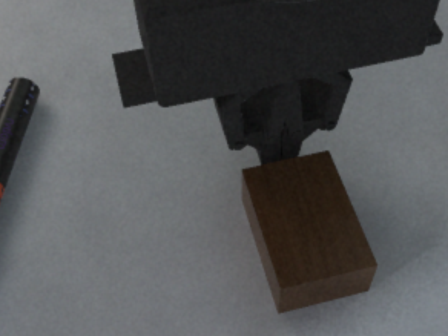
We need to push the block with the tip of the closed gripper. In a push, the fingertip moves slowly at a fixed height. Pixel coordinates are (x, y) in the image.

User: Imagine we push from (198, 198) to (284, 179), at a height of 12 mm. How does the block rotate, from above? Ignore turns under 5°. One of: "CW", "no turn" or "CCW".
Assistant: CW
